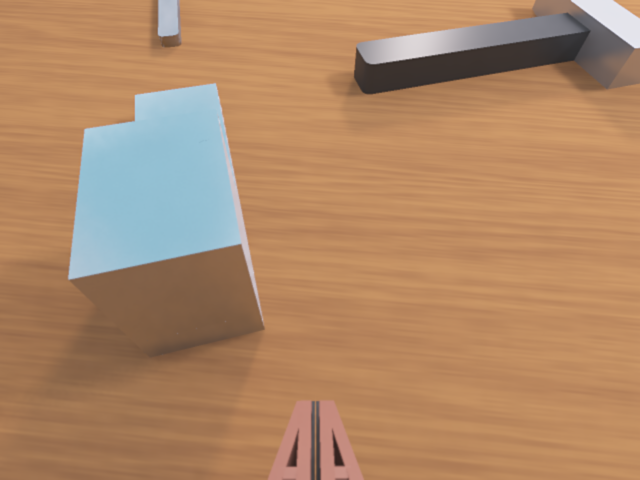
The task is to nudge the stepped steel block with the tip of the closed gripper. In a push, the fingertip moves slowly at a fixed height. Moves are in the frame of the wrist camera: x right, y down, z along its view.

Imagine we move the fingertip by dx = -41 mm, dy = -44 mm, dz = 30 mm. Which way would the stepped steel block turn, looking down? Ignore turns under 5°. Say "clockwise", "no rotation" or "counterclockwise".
no rotation

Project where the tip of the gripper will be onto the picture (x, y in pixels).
[184, 228]
